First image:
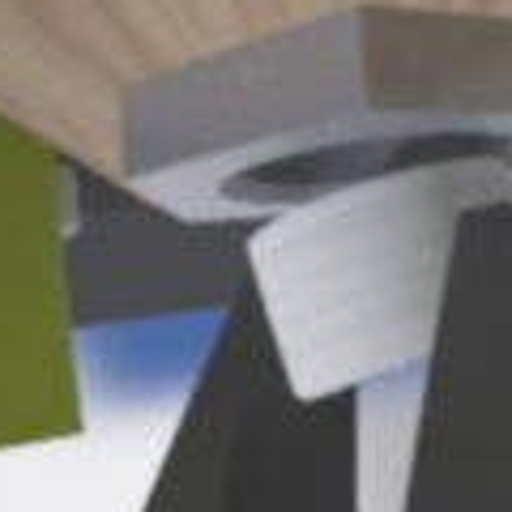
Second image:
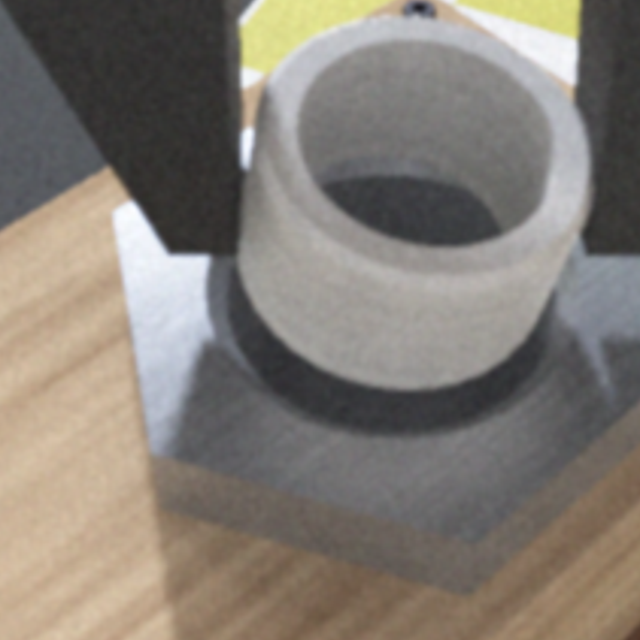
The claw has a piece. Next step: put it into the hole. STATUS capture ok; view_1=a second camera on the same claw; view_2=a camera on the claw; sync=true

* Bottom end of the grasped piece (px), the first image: [377, 206]

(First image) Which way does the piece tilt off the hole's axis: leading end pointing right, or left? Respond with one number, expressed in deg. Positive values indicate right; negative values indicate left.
-10.2
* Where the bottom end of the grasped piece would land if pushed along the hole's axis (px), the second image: [392, 275]
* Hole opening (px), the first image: [376, 172]
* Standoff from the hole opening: 3.8 mm
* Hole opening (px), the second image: [392, 280]
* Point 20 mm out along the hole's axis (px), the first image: [401, 351]
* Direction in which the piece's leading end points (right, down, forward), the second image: [-0.14, 0.58, 0.80]

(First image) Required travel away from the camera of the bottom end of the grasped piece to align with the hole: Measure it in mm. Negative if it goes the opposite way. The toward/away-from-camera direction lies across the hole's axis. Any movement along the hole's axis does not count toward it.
+0.4
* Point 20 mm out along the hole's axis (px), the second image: [398, 135]
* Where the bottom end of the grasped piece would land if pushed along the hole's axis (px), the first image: [373, 172]
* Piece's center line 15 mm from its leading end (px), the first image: [419, 336]
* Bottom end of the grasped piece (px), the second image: [393, 250]
